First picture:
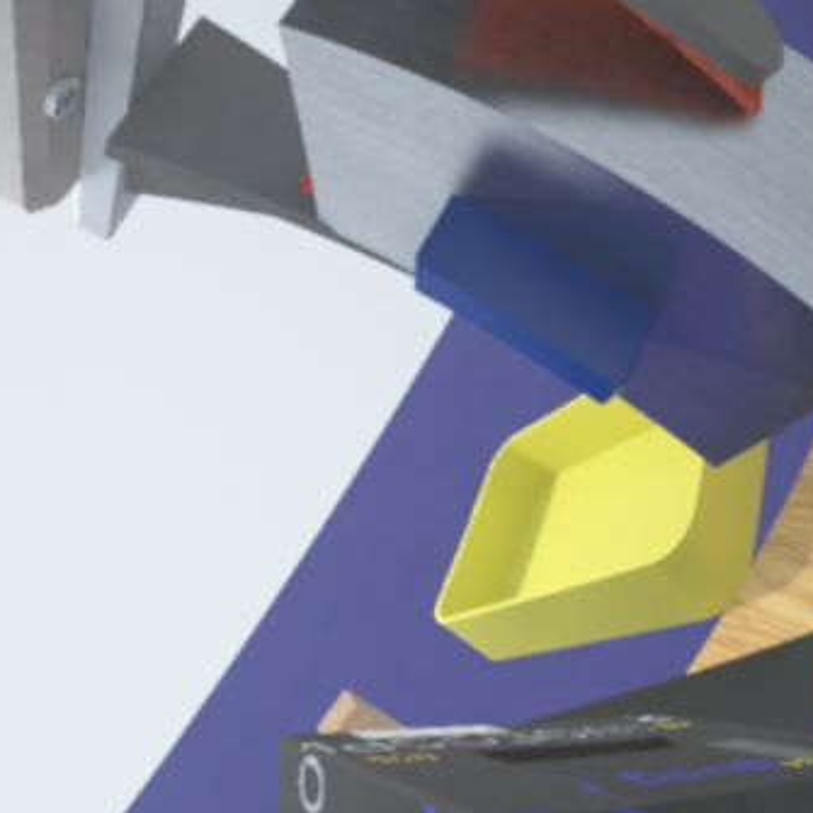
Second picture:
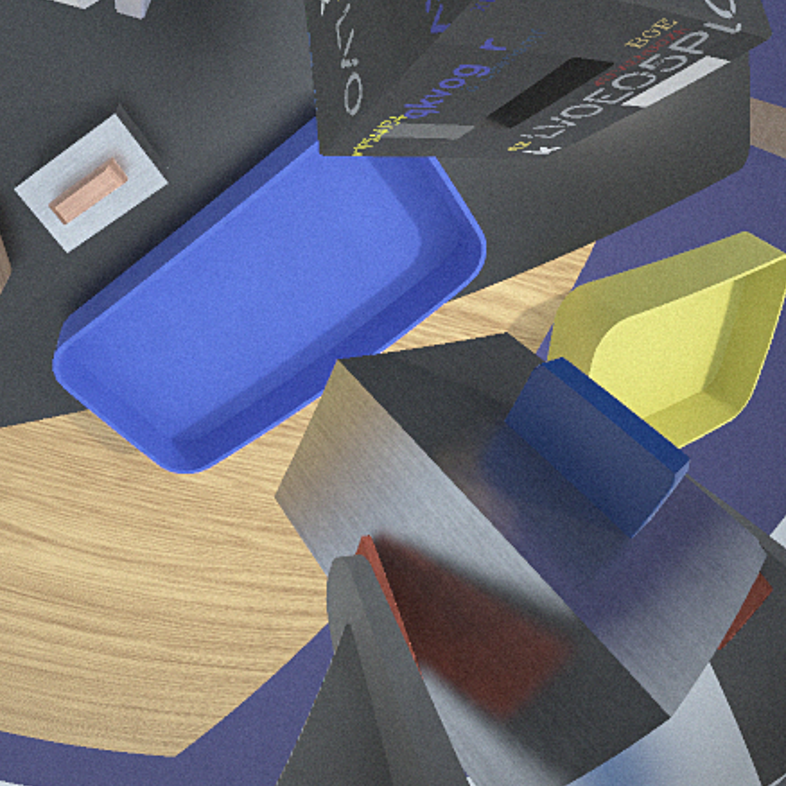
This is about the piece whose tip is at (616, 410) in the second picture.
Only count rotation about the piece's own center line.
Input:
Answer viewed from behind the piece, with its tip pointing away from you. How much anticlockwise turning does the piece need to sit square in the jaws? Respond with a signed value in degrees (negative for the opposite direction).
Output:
19.6
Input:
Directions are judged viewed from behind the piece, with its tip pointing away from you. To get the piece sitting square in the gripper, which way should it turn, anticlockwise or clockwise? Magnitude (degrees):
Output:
Anticlockwise, 19.6 degrees
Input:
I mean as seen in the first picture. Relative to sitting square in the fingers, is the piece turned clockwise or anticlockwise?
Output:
Anticlockwise
